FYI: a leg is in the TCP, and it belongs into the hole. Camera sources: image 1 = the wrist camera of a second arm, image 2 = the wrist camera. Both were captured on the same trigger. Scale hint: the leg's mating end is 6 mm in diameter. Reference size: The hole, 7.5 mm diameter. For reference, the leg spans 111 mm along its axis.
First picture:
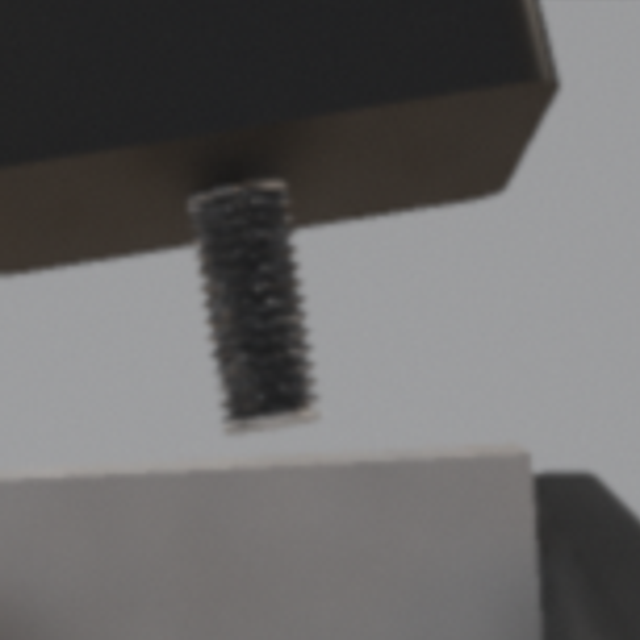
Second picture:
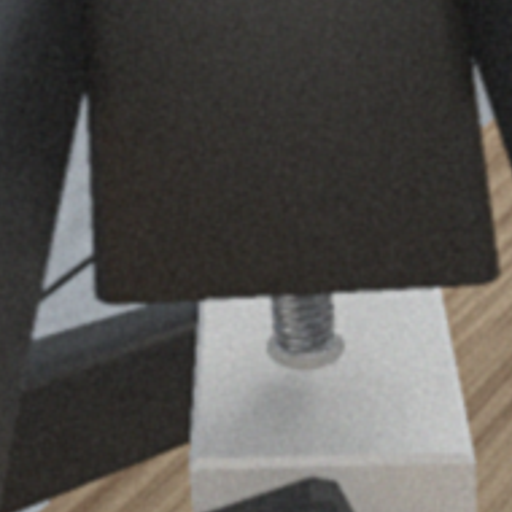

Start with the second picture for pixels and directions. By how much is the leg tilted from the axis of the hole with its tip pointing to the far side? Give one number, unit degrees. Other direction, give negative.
-6
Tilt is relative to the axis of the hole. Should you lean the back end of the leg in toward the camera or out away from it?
toward
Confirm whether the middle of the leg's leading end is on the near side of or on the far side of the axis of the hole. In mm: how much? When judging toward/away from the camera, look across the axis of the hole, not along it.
3.2 mm to the near side
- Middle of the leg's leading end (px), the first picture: (273, 426)
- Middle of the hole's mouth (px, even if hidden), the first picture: (219, 474)
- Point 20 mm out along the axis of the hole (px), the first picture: (202, 130)
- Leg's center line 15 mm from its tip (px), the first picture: (233, 168)
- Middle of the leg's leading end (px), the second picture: (305, 342)
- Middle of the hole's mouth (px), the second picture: (305, 346)
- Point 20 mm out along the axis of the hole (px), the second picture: (295, 162)
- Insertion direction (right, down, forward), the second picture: [0.08, 0.94, 0.32]
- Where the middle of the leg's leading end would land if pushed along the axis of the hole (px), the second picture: (306, 366)
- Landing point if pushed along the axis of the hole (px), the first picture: (275, 472)
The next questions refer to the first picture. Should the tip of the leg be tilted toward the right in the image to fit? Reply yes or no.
no
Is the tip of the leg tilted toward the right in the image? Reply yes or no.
yes
